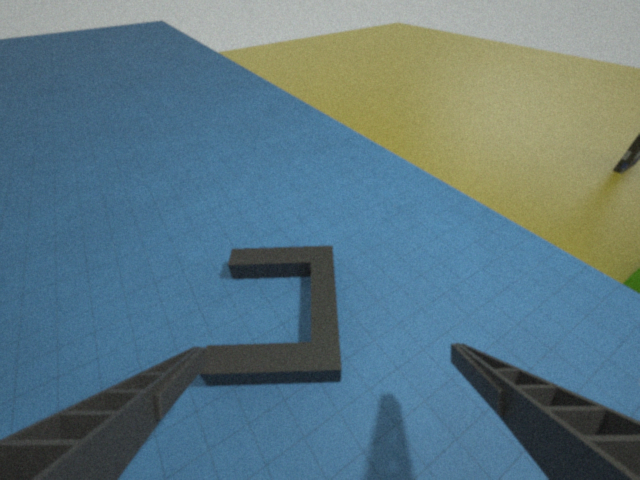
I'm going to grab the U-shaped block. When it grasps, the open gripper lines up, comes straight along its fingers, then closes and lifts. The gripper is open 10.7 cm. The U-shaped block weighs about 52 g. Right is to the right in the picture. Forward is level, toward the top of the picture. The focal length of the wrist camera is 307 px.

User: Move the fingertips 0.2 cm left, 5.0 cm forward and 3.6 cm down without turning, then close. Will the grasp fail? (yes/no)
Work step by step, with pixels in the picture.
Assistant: Open fingertips: (240, 306) and (408, 303)
Their height above the table: 1.4 cm
Way in: clear.
The fingers overlap it by 0.9 cm from their tips.
Width at the pads: 1.6 cm
Once gripped, the pads press on it head-on.
Weight: about 52 g
Center of mass: (291, 305)
The pads can hold that.
Answer: no
